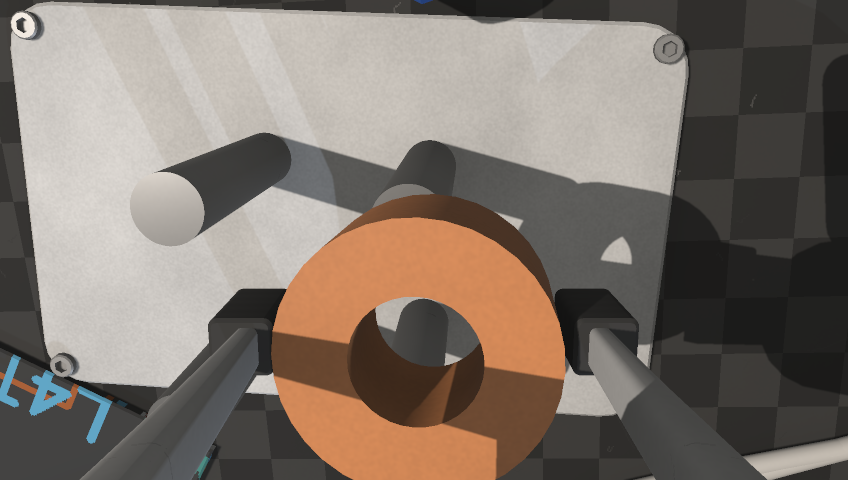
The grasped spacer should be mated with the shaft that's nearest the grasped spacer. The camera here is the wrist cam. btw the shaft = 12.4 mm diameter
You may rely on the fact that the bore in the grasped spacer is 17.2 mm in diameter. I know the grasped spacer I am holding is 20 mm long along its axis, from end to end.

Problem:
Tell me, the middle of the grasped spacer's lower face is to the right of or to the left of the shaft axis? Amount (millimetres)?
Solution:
Right, 6.9 mm
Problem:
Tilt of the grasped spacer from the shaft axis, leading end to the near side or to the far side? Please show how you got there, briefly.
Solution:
If it were straight, the grasped spacer would be seen about 21° from end-on
It's seen about 19° from end-on
Its rear end leans 21 - 19 = 2° to the near side, so its leading end points to the far side
Answer: Far side
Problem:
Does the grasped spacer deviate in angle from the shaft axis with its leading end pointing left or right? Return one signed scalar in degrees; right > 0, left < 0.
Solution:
3
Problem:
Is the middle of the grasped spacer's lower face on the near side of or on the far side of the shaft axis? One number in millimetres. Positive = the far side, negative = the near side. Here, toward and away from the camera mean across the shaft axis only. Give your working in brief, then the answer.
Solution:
Leading end at x=431, y=313, shaft at x=408, y=222
Gap along the axis ≈ 8.1 mm
Pushed straight on, it lands at x=434, y=295
Its miss has a component of 64.9 px to the far side
Scale that way ≈ 5.93 px/mm
Offset = 64.9 / 5.93 = 10.9 mm
Answer: 10.9
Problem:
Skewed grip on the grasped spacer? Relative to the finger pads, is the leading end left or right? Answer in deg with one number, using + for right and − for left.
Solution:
6
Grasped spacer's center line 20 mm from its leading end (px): x=415, y=362
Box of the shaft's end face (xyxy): [370, 184, 447, 259]
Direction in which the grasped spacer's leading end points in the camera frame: [0.11, -0.20, 0.97]
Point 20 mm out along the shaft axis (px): x=394, y=258
